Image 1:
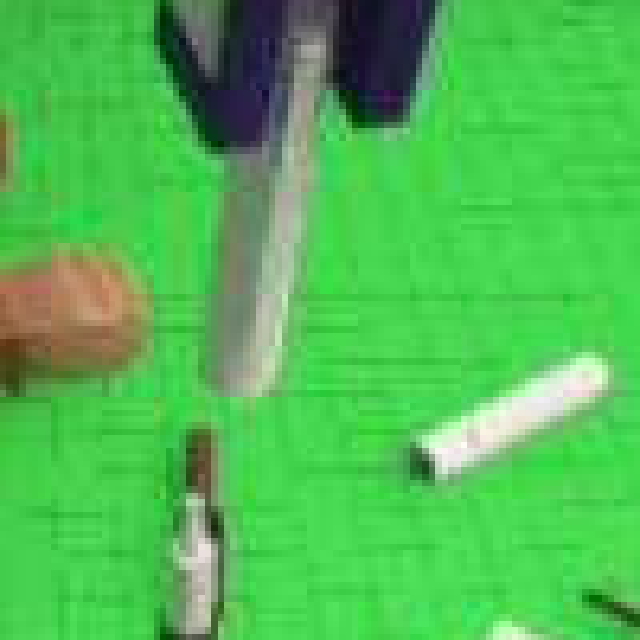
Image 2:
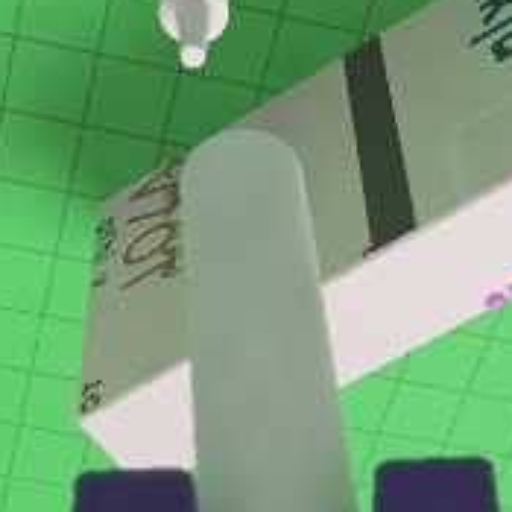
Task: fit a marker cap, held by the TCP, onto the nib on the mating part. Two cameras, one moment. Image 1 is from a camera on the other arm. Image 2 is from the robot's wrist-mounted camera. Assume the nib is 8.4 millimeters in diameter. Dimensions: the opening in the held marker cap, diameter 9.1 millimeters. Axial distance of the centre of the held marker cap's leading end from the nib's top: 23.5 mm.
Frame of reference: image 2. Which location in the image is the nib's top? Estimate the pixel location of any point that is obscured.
[192, 56]
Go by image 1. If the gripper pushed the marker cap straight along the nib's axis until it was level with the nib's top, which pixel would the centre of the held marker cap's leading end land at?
[224, 497]
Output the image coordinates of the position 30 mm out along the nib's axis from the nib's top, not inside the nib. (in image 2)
[188, 212]
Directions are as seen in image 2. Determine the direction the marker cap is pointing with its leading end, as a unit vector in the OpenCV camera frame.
[-0.08, -0.61, 0.79]
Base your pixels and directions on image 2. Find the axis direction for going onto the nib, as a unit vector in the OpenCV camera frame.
[-0.03, -0.57, 0.82]
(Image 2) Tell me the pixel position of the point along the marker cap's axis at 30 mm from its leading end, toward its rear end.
[265, 399]
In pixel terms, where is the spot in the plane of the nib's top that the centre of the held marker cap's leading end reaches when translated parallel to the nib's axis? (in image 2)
[238, 61]
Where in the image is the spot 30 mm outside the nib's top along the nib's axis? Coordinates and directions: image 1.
[203, 341]
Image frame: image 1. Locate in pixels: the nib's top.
[193, 500]
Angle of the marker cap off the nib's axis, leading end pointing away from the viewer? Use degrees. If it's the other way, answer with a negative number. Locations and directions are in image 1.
1.4
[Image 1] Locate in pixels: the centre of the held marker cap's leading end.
[233, 375]
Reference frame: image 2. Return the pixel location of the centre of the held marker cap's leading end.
[241, 179]
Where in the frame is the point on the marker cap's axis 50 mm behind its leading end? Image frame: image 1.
[283, 51]
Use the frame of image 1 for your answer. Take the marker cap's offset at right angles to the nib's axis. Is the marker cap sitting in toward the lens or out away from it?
out
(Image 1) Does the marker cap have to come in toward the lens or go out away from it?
in
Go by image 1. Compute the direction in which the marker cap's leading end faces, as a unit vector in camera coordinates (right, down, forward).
[-0.13, 0.63, 0.77]
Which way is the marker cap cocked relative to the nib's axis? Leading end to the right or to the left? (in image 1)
Left
